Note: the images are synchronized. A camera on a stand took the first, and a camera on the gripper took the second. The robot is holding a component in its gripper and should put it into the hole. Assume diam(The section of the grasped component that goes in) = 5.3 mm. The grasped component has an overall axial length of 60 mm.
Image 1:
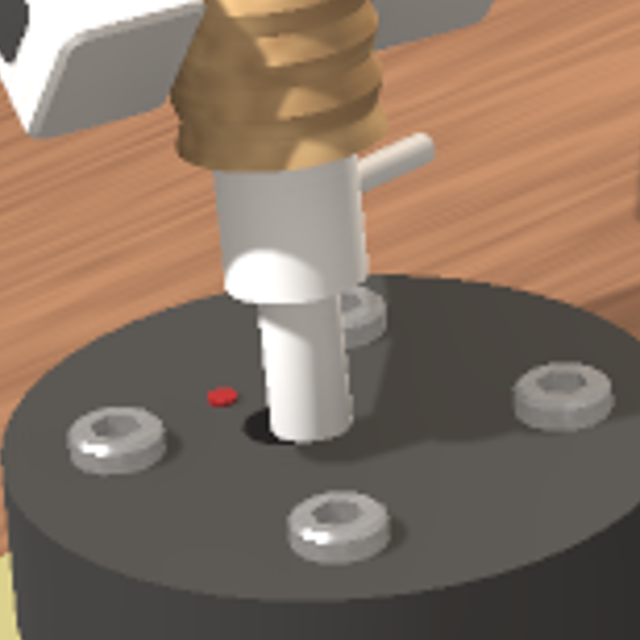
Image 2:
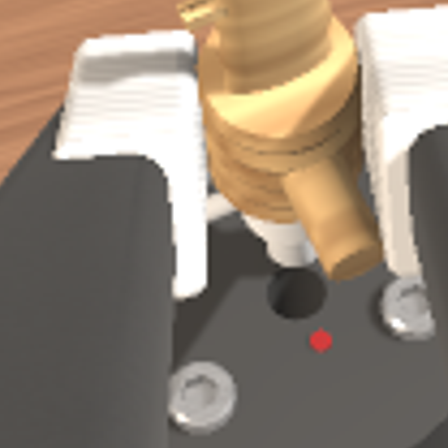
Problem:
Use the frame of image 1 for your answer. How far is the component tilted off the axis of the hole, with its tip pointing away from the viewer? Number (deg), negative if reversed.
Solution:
-7
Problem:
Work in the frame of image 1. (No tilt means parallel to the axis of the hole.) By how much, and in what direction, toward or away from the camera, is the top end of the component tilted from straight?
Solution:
7° away from the camera
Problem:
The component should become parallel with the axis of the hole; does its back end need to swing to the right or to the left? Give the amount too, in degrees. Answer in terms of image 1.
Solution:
2° right
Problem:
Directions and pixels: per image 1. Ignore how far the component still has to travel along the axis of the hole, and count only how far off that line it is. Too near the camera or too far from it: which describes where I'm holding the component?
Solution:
Too near the camera.
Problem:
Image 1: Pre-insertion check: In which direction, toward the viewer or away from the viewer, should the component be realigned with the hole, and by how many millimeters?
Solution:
Away from the viewer, 4.0 mm
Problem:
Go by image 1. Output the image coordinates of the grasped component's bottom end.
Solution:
(312, 427)
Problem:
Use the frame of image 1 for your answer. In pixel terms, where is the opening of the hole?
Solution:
(286, 424)
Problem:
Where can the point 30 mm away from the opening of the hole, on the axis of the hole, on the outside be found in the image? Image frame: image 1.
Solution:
(256, 10)
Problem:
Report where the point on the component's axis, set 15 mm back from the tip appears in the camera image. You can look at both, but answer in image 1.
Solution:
(289, 212)
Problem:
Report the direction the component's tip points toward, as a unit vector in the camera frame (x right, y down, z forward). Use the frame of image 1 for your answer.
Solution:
[0.15, 0.91, 0.38]
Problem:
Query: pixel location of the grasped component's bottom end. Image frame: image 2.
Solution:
(294, 242)
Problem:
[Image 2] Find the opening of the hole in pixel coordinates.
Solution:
(296, 292)
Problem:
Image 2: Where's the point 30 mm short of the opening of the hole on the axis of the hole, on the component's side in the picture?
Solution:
(287, 117)
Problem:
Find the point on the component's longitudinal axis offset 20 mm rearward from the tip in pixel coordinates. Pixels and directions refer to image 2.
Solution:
(286, 151)
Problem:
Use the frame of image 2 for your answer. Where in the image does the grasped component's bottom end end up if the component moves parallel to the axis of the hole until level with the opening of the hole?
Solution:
(294, 251)
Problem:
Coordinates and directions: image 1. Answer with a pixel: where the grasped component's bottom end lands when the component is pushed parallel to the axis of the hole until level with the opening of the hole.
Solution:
(314, 451)
